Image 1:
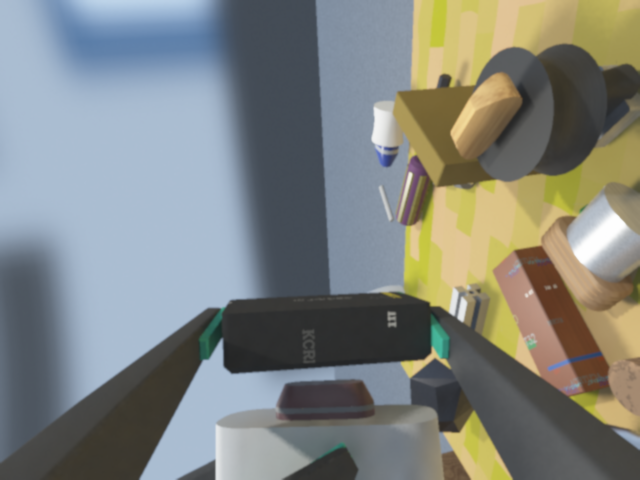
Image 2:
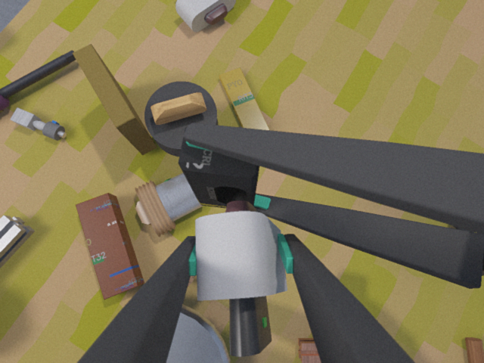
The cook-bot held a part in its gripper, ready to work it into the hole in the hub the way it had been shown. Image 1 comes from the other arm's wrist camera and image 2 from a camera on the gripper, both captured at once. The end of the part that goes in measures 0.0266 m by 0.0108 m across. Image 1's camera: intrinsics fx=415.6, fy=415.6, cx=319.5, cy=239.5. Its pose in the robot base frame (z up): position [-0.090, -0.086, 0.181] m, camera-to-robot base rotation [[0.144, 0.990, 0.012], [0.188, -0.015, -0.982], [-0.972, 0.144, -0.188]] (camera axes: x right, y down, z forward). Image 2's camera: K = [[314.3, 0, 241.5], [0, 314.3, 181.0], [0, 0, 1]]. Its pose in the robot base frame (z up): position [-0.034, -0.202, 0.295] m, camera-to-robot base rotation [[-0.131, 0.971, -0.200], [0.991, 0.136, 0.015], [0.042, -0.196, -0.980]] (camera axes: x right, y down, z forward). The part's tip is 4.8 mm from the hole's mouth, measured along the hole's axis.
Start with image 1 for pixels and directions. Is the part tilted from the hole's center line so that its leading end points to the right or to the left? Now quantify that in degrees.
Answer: 1° left
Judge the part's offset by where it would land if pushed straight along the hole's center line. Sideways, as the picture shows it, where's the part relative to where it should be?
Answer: Too far left
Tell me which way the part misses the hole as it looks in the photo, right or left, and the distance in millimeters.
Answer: Left, 3 millimeters
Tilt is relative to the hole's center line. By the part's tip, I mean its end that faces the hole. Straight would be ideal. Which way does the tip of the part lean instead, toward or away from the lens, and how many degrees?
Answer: Away from the lens, 11°
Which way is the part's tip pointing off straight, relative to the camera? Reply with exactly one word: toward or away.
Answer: away
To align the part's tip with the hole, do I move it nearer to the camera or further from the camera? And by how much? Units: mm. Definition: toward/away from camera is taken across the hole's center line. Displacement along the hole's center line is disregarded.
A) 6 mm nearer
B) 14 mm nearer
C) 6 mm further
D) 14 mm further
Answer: C
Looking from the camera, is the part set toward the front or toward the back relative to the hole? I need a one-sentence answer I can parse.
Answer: It is set toward the front.
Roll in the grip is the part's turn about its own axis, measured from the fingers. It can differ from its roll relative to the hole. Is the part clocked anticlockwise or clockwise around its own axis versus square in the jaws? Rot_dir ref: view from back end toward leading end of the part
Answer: Anticlockwise
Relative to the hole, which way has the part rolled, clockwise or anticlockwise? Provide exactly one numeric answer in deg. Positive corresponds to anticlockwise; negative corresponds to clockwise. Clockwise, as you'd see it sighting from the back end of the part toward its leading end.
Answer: 15
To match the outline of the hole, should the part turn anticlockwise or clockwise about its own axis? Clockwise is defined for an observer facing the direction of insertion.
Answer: Clockwise
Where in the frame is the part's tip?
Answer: [323, 382]
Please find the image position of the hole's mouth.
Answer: [334, 358]
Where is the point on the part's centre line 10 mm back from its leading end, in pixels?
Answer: [325, 421]
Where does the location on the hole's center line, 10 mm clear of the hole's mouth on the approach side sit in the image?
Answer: [335, 393]
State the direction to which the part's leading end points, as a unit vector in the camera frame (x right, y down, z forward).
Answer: [-0.06, -0.98, 0.20]
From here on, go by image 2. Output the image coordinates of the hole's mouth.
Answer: [231, 196]
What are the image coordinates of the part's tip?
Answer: [242, 206]
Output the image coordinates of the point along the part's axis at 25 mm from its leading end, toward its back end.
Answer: [247, 268]
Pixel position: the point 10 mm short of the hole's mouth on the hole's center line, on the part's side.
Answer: [227, 219]
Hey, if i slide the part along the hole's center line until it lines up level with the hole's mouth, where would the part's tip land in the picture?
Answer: [243, 195]
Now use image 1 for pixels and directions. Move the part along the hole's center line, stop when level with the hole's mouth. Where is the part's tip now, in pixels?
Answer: [322, 364]
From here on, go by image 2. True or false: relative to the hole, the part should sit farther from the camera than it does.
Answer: True
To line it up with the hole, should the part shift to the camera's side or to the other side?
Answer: the other side
